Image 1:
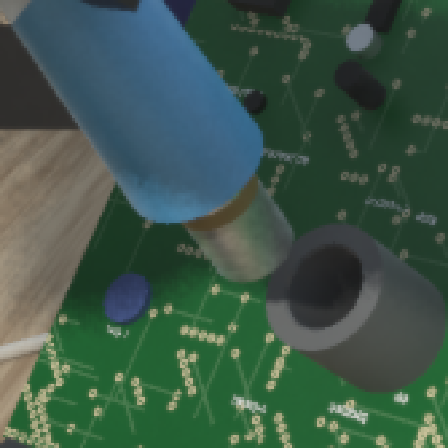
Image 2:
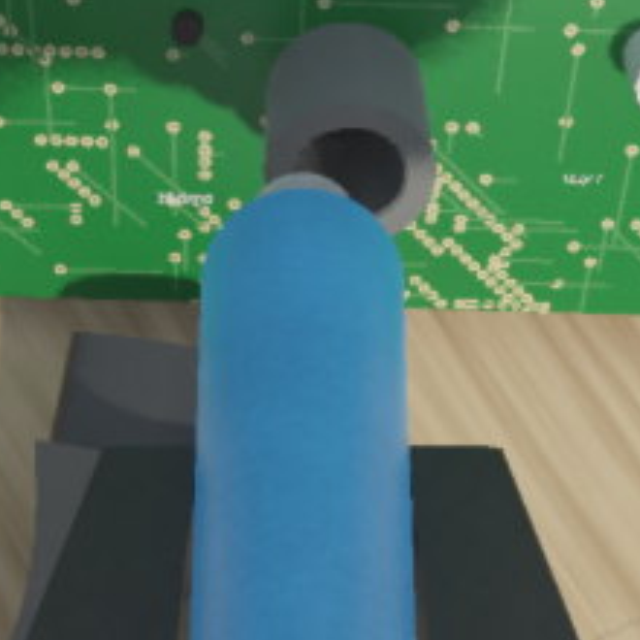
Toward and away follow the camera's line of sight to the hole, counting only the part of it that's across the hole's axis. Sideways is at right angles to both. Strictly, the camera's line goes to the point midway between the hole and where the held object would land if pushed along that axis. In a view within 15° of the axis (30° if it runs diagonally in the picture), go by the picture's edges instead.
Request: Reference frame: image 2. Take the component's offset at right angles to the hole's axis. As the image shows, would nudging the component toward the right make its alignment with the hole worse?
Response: No
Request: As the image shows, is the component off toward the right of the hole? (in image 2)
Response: No
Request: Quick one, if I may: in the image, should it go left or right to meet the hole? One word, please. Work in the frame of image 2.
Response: right
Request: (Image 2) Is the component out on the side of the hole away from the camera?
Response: No
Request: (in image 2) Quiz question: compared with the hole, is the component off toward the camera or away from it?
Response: Toward it
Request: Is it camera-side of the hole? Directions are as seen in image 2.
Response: Yes.
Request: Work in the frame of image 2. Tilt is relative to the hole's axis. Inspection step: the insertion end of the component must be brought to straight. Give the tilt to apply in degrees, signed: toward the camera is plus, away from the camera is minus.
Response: 17°
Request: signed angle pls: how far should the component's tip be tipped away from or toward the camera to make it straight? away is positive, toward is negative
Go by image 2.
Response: -17°
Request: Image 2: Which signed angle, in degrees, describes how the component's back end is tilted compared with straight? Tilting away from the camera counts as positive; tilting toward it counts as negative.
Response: -17°
